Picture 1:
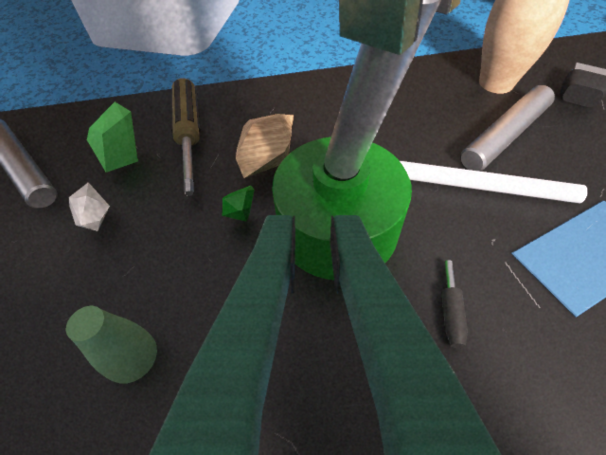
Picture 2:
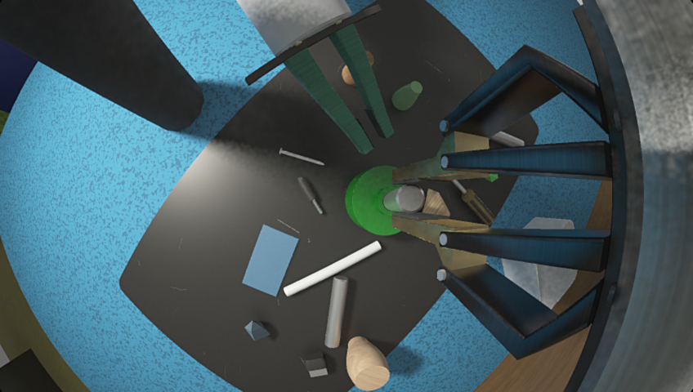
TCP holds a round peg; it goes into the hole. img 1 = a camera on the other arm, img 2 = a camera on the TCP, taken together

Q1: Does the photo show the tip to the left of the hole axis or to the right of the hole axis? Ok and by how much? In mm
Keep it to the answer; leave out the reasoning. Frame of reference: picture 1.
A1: Left, 0.1 mm
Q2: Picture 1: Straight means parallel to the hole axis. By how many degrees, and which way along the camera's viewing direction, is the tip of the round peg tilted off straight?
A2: 9° away from the camera
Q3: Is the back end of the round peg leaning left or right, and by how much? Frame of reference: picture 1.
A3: Right, 10°
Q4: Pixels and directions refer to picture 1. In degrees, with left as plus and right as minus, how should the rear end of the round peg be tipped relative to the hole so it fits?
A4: +10°
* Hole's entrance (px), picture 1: [341, 167]
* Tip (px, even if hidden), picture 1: [341, 164]
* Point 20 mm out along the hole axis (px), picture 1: [343, 135]
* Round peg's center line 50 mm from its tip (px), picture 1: [371, 88]
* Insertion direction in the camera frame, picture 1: [0.03, 0.57, 0.82]
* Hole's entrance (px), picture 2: [391, 201]
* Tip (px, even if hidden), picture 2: [392, 201]
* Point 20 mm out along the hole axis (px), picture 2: [399, 201]
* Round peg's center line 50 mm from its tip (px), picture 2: [400, 200]
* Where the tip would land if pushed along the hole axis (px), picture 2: [391, 201]
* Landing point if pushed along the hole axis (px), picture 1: [341, 167]
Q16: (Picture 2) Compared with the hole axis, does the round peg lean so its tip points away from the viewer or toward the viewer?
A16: Away
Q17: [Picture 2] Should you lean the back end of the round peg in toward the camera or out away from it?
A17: away
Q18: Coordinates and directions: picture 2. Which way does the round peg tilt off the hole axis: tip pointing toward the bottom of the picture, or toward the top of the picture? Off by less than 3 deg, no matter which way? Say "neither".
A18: neither
